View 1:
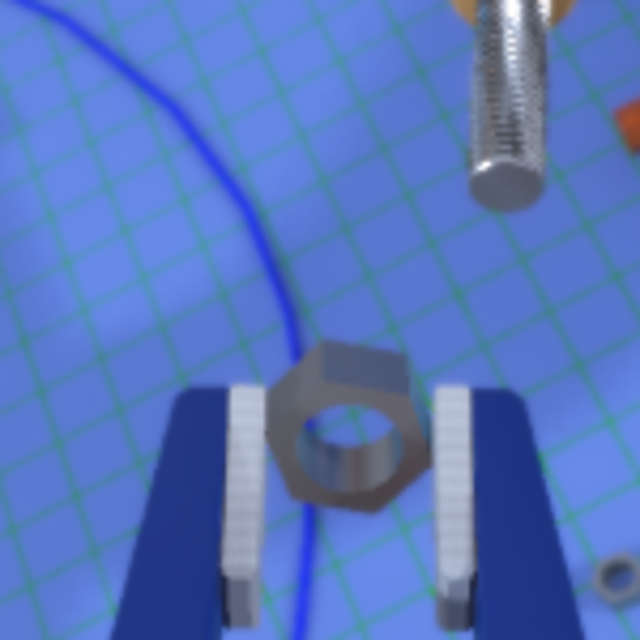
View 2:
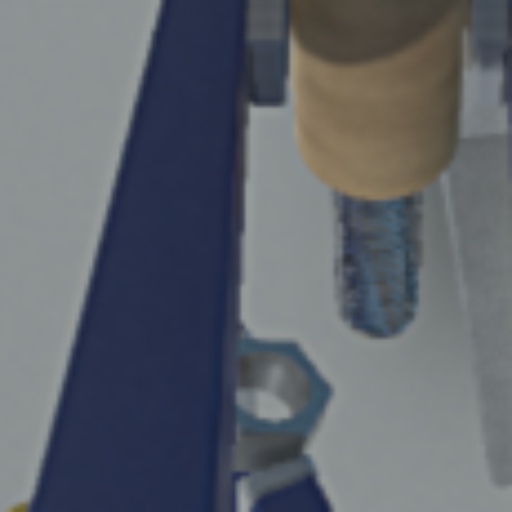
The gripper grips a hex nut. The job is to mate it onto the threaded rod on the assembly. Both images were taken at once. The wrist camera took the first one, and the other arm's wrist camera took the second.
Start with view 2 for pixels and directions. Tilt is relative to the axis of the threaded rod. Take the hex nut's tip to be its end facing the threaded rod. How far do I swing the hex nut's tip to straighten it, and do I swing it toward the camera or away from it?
10°, toward the camera

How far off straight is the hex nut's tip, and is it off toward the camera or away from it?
10°, away from the camera

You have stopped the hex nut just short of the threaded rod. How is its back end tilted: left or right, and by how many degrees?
Left, 14°

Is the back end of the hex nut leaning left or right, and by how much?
Left, 14°

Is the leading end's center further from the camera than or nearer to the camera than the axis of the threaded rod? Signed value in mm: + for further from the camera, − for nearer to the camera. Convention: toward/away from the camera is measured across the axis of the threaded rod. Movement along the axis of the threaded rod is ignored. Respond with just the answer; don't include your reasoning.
7.2

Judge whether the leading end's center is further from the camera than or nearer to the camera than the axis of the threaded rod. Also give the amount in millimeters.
7.2 mm further

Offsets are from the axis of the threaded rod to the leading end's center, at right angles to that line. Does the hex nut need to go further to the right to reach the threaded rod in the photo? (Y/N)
Y

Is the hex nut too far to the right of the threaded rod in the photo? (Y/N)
N

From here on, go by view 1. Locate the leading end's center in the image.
(349, 403)

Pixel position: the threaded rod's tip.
(505, 188)

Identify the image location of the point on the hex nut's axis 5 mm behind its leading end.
(349, 448)

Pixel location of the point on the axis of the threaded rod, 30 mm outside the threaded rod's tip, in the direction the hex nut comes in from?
(493, 519)

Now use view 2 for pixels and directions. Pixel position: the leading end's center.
(268, 384)

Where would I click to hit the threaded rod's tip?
(376, 304)

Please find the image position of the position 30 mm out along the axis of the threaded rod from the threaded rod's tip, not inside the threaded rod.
(375, 492)

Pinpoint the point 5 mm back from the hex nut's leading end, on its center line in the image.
(255, 422)

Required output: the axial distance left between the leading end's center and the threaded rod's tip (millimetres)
25.0

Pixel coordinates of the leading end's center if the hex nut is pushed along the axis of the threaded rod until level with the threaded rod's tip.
(257, 220)

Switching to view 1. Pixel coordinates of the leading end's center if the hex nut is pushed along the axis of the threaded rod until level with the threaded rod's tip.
(374, 132)
